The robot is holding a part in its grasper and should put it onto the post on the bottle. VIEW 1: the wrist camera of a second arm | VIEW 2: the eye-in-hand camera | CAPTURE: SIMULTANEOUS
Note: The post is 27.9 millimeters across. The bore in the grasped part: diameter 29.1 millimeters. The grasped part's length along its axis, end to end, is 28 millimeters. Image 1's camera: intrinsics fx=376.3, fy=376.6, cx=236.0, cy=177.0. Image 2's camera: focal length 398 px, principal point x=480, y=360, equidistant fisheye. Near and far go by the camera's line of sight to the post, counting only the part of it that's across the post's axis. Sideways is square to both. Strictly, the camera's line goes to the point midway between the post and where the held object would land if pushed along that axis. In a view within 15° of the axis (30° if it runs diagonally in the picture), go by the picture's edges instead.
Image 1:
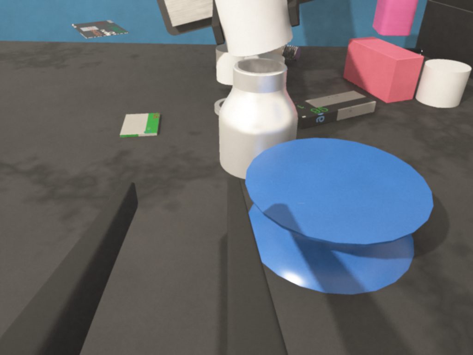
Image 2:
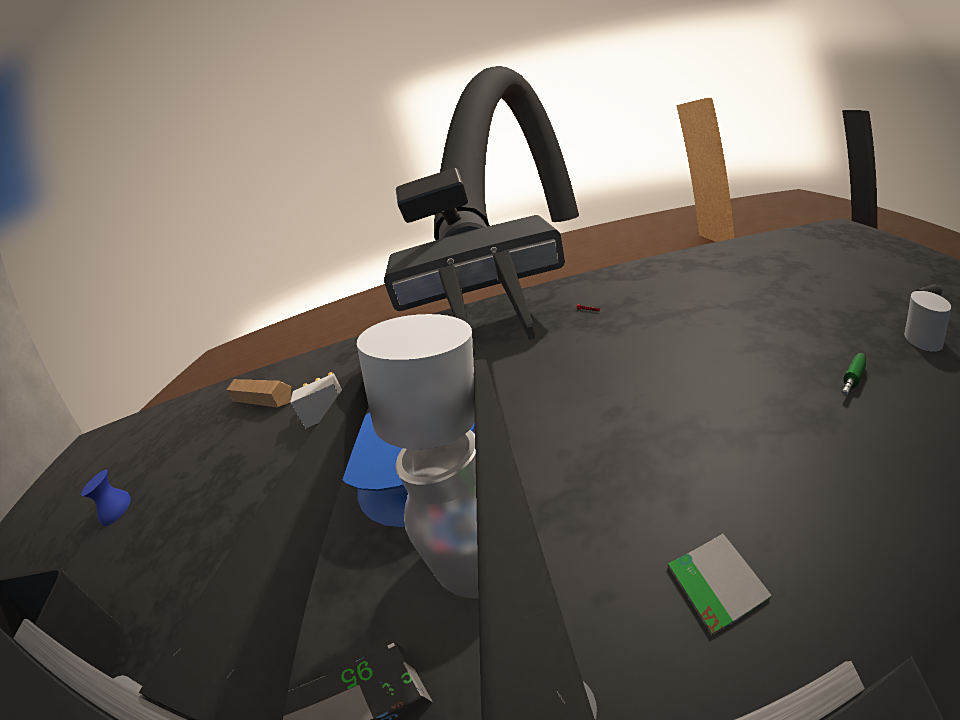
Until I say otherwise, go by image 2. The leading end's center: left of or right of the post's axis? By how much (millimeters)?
right, 1.4 mm
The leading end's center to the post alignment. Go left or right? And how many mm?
left, 1.4 mm
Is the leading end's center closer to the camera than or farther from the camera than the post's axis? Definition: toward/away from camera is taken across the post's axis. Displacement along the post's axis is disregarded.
farther
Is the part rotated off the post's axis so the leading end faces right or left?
left
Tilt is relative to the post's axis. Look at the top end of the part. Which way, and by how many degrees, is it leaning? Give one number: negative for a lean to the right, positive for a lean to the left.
-13°
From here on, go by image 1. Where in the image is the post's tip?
x=260, y=65
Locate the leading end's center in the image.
x=260, y=44
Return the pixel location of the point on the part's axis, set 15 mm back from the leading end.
x=253, y=12
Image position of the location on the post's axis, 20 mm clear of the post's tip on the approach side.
x=261, y=24
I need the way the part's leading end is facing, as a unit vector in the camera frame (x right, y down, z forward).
[0.24, 0.81, 0.54]
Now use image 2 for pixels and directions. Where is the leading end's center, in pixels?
x=424, y=417
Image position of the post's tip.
x=435, y=451
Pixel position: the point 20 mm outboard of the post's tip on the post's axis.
x=412, y=400
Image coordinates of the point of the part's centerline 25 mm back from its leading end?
x=414, y=343
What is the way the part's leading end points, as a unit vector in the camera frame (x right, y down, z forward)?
[0.04, 0.90, 0.44]
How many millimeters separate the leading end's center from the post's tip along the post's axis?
11.4 mm
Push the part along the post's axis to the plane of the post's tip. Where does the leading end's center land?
x=436, y=445
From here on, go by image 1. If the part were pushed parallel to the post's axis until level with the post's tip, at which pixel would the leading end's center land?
x=259, y=67
